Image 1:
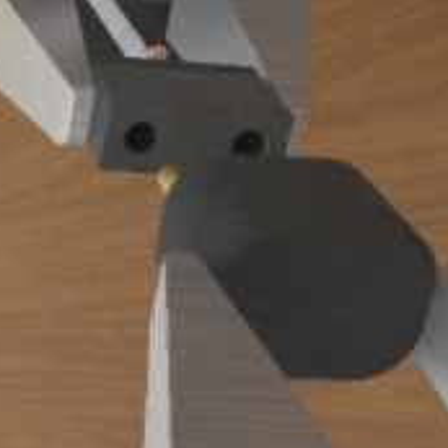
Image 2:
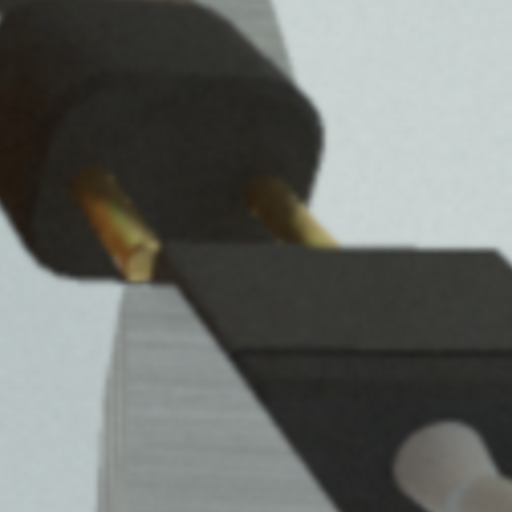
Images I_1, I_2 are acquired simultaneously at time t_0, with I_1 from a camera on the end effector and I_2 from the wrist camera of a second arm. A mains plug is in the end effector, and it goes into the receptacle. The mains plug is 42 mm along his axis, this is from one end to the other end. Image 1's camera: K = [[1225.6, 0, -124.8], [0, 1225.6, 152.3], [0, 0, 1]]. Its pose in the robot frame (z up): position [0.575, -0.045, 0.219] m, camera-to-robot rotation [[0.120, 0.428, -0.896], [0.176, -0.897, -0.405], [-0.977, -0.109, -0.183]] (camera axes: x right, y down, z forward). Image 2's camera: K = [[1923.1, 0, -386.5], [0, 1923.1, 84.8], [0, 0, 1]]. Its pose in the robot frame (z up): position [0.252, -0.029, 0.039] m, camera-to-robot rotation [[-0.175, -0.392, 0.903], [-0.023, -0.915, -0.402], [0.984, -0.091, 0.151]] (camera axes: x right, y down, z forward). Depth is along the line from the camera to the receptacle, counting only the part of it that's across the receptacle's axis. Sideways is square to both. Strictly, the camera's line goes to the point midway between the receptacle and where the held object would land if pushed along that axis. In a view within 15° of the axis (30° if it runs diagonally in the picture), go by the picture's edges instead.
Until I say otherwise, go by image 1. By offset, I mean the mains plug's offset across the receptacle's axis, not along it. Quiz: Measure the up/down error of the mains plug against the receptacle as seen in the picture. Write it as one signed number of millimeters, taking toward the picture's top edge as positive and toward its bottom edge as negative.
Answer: -1.7 mm

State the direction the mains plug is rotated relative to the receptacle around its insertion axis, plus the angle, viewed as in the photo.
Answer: counterclockwise, 2°

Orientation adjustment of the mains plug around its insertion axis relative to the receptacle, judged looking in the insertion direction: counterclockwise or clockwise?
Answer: clockwise

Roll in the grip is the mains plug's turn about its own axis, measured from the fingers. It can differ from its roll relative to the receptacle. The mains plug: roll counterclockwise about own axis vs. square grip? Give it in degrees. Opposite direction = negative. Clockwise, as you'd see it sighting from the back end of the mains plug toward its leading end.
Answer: 1
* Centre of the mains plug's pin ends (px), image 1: [226, 176]
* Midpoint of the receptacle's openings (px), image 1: [195, 142]
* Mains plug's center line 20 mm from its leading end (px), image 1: [266, 234]
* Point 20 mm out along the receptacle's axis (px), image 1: [229, 194]
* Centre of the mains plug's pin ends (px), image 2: [240, 267]
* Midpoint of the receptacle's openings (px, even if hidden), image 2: [314, 308]
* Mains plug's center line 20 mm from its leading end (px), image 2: [166, 175]
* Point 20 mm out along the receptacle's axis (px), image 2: [232, 208]
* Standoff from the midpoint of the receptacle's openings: 10.2 mm
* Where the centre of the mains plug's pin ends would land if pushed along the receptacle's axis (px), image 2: [282, 321]
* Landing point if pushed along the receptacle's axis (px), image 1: [209, 151]
